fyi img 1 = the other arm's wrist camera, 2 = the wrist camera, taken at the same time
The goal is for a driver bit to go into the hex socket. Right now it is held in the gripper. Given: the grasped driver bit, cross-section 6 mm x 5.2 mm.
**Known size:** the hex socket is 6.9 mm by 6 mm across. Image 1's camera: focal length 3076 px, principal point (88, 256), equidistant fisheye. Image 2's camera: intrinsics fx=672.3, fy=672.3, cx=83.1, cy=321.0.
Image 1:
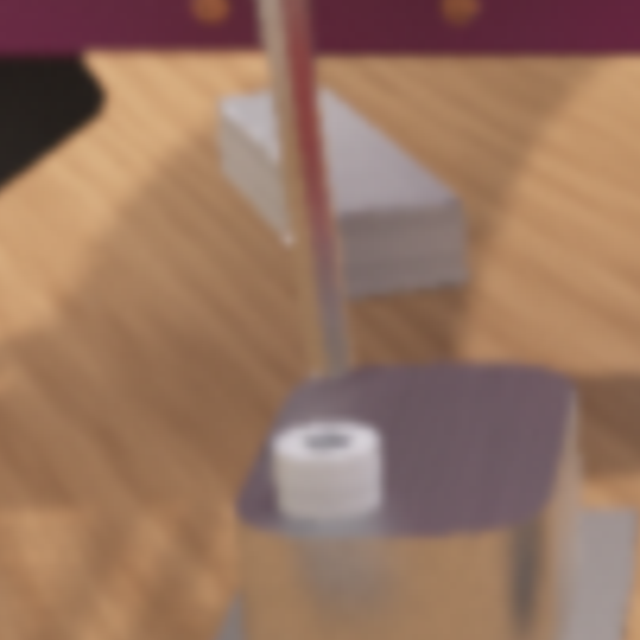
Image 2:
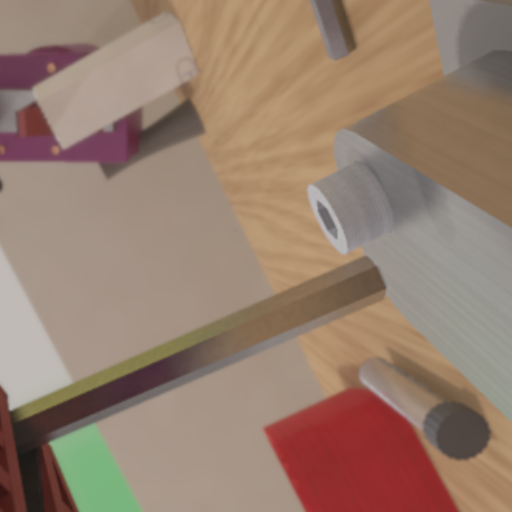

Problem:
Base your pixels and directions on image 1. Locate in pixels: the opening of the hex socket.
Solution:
(326, 441)
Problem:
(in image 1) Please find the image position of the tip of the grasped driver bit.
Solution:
(331, 371)
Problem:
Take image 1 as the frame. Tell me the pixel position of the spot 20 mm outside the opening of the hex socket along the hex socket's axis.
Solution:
(314, 269)
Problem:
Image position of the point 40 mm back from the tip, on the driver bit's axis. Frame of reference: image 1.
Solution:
(288, 41)
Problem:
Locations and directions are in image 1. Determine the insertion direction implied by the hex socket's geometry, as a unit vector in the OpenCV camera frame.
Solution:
[0.09, 0.96, 0.25]
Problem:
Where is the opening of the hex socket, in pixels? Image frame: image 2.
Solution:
(327, 219)
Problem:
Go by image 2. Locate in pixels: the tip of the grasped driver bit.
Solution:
(377, 276)
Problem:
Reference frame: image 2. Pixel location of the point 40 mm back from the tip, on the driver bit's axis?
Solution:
(86, 402)
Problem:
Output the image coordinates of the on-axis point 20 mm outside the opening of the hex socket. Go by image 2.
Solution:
(206, 280)
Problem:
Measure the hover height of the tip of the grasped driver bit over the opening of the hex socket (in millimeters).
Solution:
1.9 mm
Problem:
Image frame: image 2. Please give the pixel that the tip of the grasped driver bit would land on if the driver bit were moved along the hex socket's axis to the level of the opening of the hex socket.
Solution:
(392, 269)
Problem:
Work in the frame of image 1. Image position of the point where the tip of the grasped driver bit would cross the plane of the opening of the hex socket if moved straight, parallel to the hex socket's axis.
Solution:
(332, 387)
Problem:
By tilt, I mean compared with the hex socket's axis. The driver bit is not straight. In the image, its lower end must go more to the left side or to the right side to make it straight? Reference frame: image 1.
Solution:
left
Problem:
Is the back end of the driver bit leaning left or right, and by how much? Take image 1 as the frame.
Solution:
Left, 3°
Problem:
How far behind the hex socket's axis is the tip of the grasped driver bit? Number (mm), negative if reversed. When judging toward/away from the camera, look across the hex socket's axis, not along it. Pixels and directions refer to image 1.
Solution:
20.1
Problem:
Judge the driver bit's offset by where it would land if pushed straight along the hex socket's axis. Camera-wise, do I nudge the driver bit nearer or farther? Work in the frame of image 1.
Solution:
nearer
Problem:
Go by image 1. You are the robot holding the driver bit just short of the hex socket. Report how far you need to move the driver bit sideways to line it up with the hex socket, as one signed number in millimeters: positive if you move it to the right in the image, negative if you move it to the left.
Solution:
-1.1 mm
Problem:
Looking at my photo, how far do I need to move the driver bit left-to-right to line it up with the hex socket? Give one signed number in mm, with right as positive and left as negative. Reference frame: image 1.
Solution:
-1.1 mm
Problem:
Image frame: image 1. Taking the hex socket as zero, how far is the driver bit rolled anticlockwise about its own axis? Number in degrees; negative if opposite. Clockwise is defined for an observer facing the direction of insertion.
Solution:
2
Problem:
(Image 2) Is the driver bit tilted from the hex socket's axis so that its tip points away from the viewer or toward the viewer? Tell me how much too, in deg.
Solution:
away, 2°
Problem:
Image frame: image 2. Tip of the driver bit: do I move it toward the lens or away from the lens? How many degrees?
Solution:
Toward the lens, 2°
